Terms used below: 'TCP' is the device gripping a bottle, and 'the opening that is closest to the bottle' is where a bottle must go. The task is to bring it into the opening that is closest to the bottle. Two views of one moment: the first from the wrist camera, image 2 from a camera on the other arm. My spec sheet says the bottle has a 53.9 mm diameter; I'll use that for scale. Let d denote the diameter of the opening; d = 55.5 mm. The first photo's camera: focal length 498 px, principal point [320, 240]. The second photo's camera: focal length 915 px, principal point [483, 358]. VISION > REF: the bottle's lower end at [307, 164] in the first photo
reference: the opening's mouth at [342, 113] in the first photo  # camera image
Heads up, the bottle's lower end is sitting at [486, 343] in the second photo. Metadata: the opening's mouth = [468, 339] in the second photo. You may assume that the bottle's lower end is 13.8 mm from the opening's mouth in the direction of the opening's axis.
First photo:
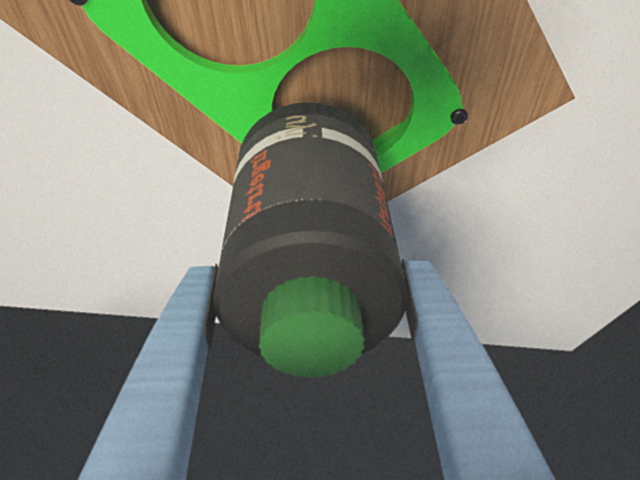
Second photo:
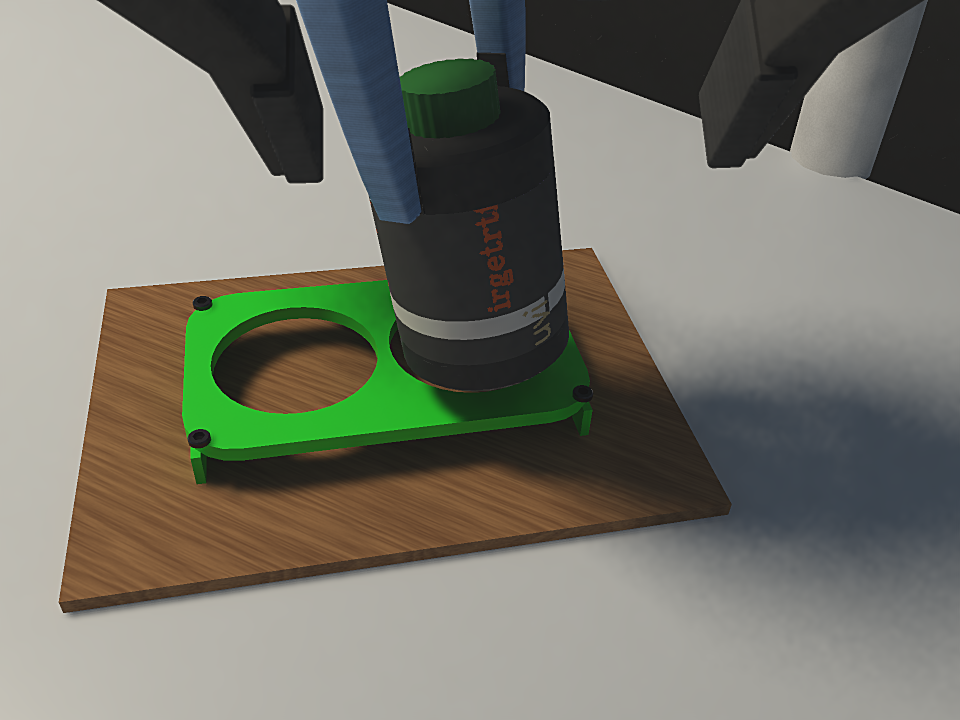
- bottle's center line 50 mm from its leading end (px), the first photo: [309, 248]
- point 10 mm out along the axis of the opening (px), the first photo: [344, 129]
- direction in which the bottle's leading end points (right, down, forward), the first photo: [-0.03, -0.64, 0.76]
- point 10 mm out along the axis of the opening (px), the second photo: [469, 316]
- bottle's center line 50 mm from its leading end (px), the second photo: [465, 204]
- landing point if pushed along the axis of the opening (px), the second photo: [484, 375]
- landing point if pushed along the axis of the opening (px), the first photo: [306, 141]
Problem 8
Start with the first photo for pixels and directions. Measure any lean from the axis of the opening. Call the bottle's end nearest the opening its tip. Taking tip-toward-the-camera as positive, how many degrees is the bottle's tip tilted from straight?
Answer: -10.8 degrees
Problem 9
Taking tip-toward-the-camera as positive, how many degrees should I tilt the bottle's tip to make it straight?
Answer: 10.8 degrees
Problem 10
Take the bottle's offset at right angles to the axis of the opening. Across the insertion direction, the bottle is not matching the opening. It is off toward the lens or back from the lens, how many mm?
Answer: Back from the lens, 12.7 mm.
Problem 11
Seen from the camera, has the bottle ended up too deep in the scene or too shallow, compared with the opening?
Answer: Too deep
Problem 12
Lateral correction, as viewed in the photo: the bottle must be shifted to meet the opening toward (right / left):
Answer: Right
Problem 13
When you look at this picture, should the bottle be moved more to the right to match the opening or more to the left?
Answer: right
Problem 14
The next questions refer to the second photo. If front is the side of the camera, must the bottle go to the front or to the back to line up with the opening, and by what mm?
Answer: To the back, 18.8 mm.
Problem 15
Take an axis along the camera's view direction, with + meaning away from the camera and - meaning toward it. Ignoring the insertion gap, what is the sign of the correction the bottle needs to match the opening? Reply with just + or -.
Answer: +
